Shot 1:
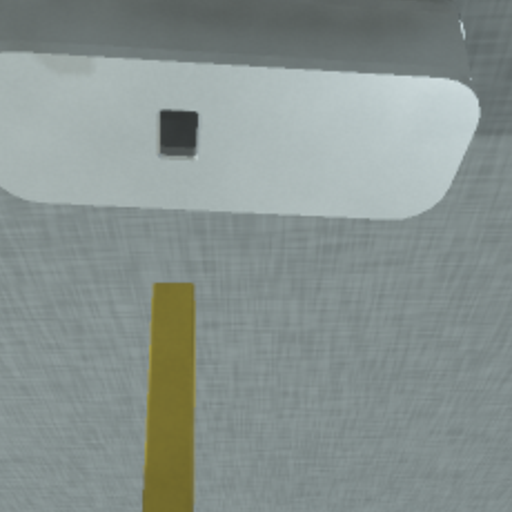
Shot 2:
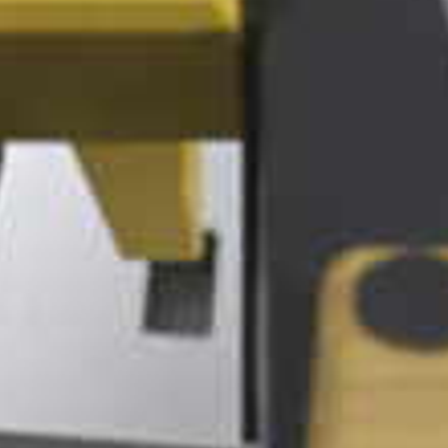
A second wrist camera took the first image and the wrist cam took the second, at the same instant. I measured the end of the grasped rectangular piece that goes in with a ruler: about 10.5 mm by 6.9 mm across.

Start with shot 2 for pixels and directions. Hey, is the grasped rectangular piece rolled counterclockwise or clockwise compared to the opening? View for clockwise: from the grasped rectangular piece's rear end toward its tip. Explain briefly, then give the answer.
Across its tip, its midline runs from (129, 198) to (193, 198)
Matched to the opening, that would run from (129, 195) to (193, 200)
So it's rolled about 4° counterclockwise
Answer: counterclockwise

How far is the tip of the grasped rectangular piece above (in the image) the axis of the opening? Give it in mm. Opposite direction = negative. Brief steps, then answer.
Tip at (161, 198), opening at (179, 279)
Gap along the axis ≈ 39.3 mm
Pushed straight in, it lands at (178, 288)
Its miss has a component of 8.6 px down in the image
Scale that way ≈ 9.92 px/mm
Offset = 8.6 / 9.92 = 0.9 mm
Answer: -0.9

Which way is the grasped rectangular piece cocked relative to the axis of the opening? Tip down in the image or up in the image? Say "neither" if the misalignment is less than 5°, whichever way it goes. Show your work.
Tip at (161, 198)
50 mm back along its center line: (121, 51)
If it were straight, that would be at (123, 4)
The difference has a component of 46.4 px down in the image
At about 15.82 px/mm, that's 46.4 / 15.82 = 2.9 mm
Its rear end leans asin(2.9 / 50) = 3° that way, so its tip points up in the image
Answer: neither

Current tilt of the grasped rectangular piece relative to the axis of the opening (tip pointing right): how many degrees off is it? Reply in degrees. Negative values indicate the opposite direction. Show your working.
Tip at (161, 198)
50 mm back along its center line: (121, 51)
If it were straight, that would be at (123, 4)
The difference has a component of 0.1 px left
At about 16.34 px/mm, that's 0.1 / 16.34 = 0.0 mm
Its rear end leans asin(0.0 / 50) = 0° that way
Answer: 0
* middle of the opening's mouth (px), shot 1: (178, 136)
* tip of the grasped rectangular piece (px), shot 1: (175, 300)
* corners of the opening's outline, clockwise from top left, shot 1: (159, 111), (198, 113), (196, 158), (159, 157)
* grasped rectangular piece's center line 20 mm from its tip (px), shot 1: (172, 399)
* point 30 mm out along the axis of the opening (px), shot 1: (175, 260)
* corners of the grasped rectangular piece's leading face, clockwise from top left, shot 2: (130, 144), (194, 144), (192, 253), (127, 253)
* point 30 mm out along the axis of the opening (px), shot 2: (167, 213)
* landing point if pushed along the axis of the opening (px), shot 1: (179, 132)

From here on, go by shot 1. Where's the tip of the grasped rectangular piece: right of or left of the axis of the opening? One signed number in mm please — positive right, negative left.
0.0
